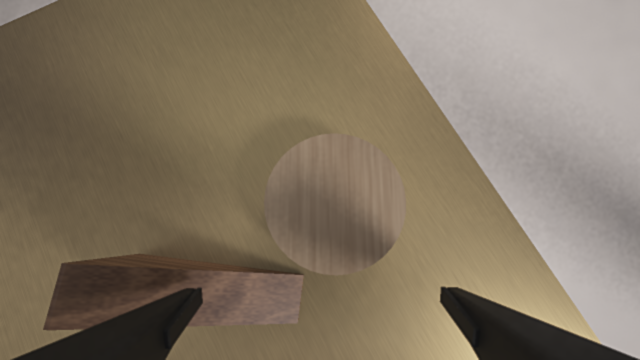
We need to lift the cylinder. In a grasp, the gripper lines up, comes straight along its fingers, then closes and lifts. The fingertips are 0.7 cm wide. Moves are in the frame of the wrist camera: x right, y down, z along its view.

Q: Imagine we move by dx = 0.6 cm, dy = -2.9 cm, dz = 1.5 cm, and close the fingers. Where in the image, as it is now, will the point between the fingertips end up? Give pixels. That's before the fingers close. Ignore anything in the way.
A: (334, 218)

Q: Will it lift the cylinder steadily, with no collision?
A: No

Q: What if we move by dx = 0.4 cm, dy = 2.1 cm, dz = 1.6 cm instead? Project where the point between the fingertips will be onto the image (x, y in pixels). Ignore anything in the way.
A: (330, 325)

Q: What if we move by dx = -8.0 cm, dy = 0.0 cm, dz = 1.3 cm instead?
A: (146, 282)
